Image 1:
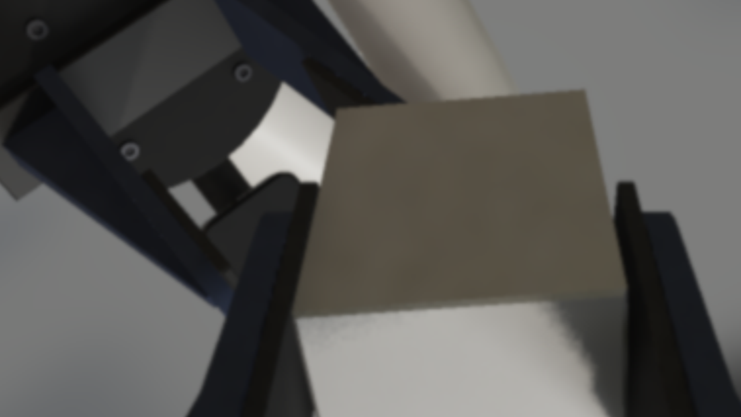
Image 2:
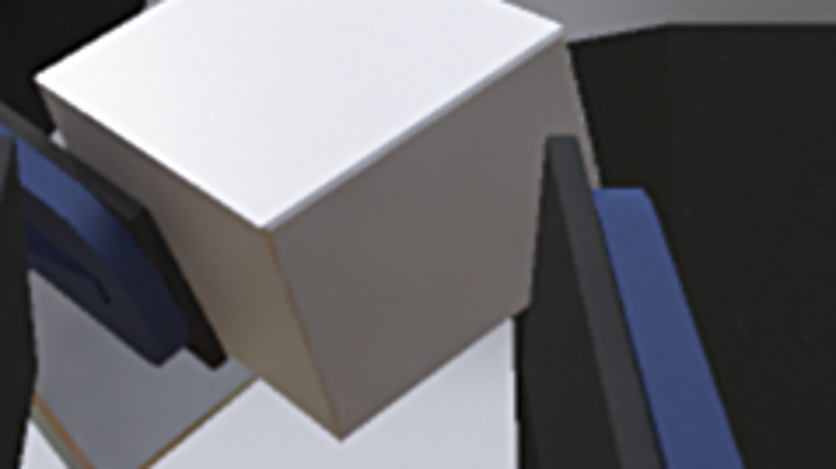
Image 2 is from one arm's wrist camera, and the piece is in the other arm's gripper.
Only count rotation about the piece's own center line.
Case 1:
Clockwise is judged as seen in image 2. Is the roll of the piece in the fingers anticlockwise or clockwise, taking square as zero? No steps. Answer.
Clockwise
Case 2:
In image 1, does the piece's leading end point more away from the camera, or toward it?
Away
